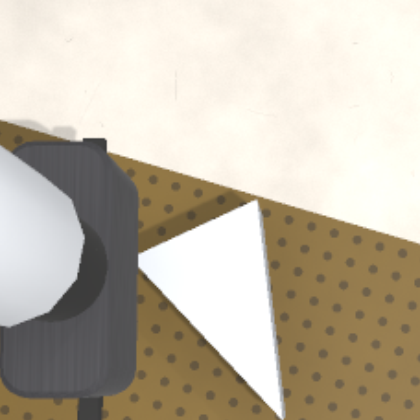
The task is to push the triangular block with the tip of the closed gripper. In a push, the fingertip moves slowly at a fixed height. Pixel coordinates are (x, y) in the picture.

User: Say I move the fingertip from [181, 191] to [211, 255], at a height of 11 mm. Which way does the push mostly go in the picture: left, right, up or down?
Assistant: down

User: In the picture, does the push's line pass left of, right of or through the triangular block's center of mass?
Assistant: Through it

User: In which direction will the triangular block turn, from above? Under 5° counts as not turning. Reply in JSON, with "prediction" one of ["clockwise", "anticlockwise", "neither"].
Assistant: {"prediction": "neither"}
